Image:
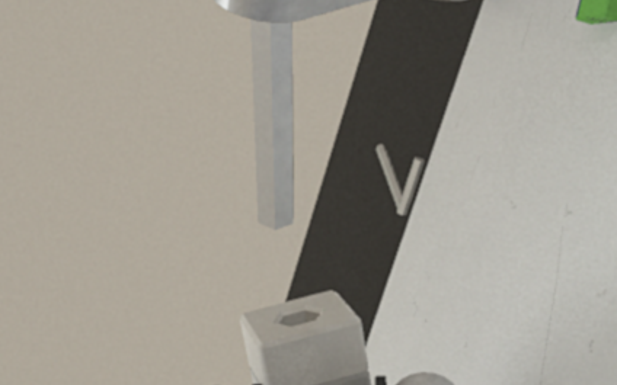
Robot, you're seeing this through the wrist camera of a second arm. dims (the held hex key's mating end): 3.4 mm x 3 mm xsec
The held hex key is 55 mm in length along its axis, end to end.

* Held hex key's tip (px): [276, 218]
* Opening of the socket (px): [298, 315]
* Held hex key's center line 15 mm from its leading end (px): [273, 76]
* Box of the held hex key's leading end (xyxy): [258, 205, 294, 231]
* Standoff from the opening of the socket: 11.1 mm
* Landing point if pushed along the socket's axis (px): [298, 334]
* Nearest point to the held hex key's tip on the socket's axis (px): [277, 202]
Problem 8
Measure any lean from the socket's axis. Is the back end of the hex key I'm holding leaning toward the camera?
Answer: Yes.
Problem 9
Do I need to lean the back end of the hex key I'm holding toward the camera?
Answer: No.
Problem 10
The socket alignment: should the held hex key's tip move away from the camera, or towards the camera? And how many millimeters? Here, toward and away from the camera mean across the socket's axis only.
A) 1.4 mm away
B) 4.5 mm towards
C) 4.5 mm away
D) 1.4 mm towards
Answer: C
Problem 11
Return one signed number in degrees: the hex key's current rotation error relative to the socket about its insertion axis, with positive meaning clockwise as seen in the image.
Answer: -11
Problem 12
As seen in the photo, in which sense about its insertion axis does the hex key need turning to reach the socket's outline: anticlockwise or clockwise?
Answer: clockwise
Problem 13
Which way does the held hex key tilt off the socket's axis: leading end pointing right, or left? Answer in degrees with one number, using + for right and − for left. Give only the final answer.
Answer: -7
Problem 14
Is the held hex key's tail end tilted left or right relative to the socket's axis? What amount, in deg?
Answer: Right, 7°
